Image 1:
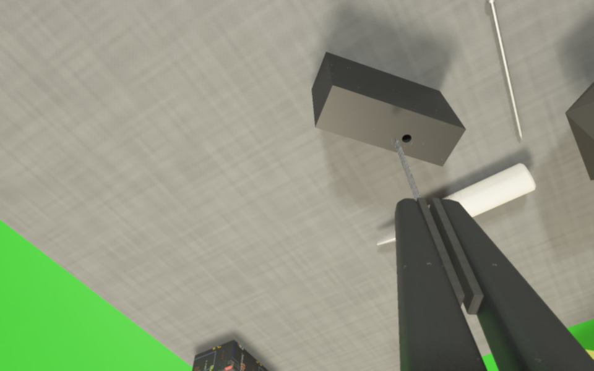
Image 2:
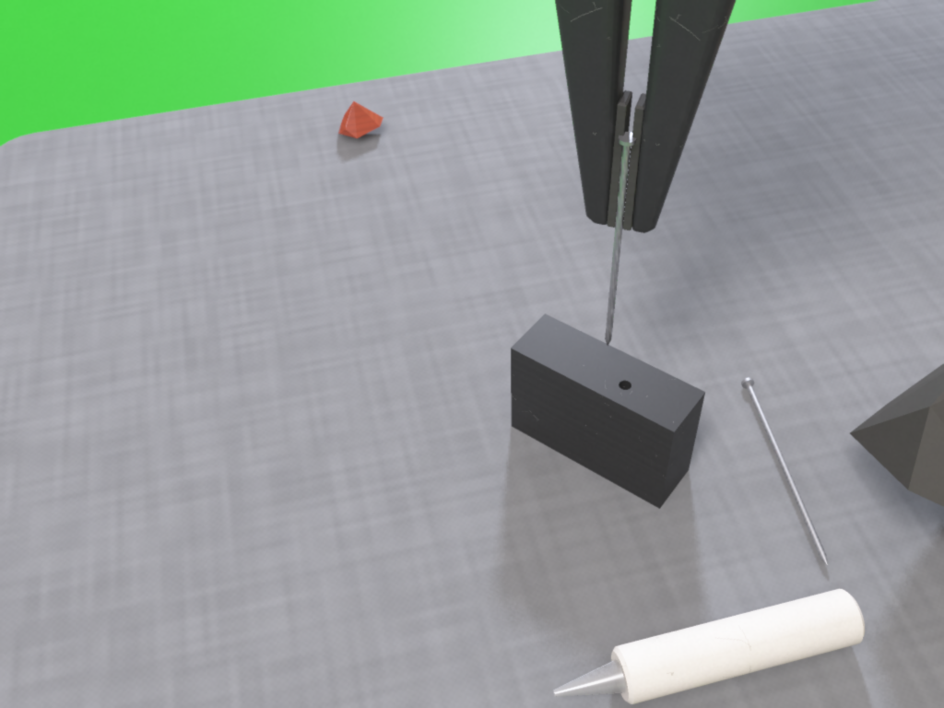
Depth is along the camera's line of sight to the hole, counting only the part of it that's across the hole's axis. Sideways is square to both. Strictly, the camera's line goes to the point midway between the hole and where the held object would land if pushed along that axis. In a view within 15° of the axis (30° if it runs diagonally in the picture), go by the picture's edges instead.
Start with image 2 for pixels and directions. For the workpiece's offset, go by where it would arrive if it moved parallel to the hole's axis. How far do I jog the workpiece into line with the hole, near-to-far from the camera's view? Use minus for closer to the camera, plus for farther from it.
-5.9 mm
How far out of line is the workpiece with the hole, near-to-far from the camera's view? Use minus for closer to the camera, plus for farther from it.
+5.9 mm
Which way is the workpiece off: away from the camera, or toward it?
away
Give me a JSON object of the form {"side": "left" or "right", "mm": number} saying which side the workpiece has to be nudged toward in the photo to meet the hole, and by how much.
{"side": "right", "mm": 6.0}
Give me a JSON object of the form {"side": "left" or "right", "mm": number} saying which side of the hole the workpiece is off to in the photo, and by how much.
{"side": "left", "mm": 6.0}
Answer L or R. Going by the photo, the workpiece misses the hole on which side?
L
